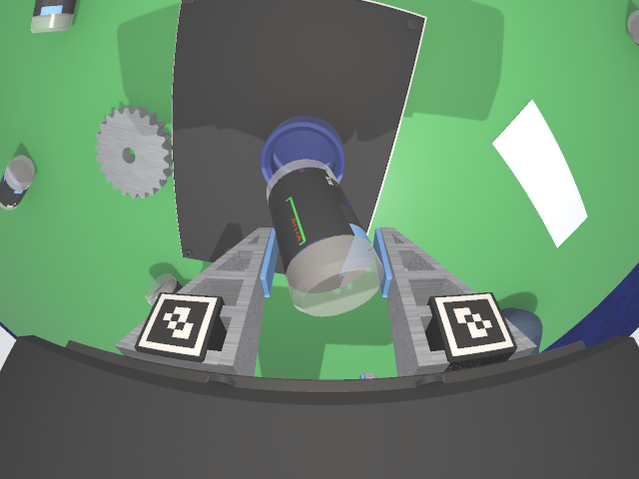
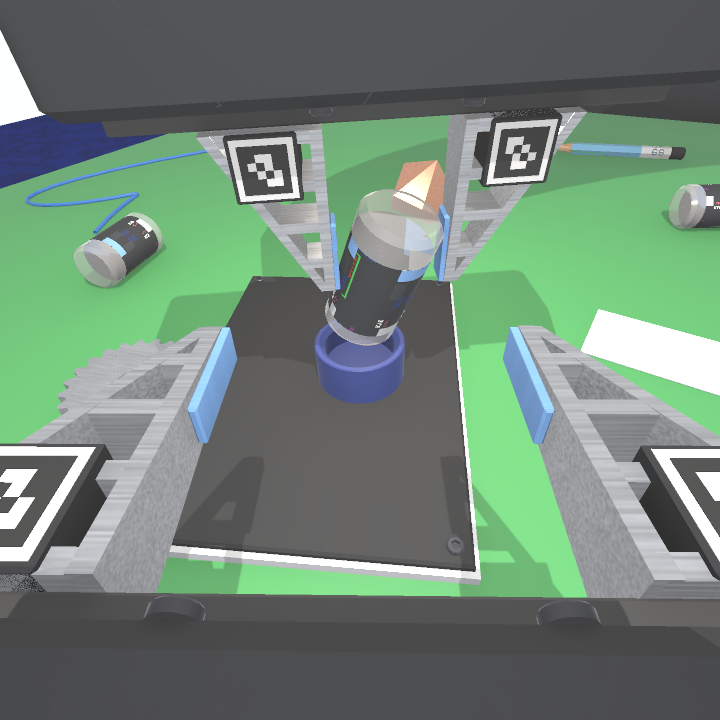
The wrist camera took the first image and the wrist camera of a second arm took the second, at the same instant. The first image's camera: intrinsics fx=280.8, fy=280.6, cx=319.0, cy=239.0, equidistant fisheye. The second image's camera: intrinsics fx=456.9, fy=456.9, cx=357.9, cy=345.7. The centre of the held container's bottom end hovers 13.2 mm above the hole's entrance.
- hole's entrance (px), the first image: [302, 164]
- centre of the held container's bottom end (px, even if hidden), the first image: [300, 186]
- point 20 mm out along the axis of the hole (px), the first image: [298, 182]
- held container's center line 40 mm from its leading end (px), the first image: [332, 271]
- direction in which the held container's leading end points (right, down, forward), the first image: [-0.27, -0.72, 0.64]
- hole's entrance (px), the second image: [359, 340]
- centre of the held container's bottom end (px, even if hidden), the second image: [358, 319]
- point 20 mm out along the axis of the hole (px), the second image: [357, 297]
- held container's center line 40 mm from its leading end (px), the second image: [394, 235]
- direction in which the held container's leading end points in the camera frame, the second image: [-0.27, 0.58, 0.77]
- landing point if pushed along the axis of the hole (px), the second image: [360, 347]
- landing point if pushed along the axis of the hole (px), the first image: [302, 173]

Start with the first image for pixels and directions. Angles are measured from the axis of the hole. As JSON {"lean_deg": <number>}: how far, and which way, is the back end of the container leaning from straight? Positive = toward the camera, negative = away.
{"lean_deg": -10}

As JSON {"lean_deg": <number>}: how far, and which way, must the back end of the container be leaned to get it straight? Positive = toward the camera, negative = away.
{"lean_deg": 10}

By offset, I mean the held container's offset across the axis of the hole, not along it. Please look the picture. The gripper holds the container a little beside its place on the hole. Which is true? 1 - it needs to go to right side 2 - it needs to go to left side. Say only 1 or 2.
2

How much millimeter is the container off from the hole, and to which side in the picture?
0.9 mm to the right

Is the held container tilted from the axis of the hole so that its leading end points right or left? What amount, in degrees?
left, 19°

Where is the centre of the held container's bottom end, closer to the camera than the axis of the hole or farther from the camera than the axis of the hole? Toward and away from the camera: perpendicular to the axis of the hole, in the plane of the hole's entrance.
farther

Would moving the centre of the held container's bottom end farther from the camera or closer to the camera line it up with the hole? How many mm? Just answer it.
closer, 4.2 mm
